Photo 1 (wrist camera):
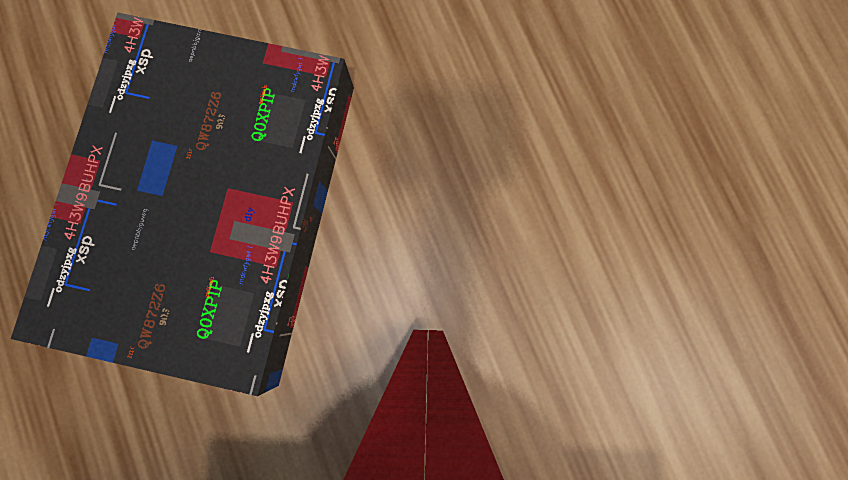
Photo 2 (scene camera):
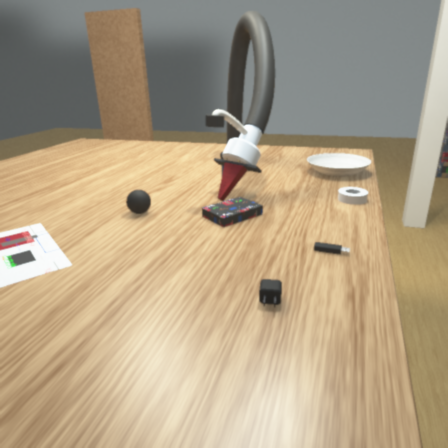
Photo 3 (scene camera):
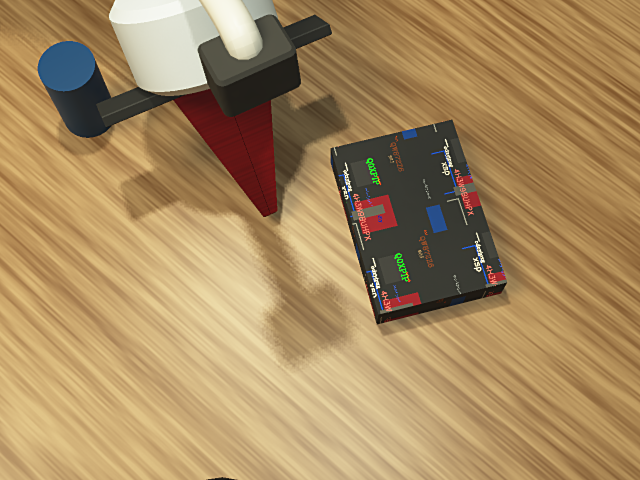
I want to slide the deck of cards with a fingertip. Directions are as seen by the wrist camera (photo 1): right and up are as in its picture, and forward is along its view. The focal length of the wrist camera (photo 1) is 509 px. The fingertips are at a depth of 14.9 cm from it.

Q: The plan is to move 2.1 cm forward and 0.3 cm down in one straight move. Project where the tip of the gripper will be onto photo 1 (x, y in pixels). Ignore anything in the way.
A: (427, 341)

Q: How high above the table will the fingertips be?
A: -1.5 cm

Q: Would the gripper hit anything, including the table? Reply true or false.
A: true

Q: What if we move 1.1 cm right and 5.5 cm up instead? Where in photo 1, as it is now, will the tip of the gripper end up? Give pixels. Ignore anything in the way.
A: (463, 156)
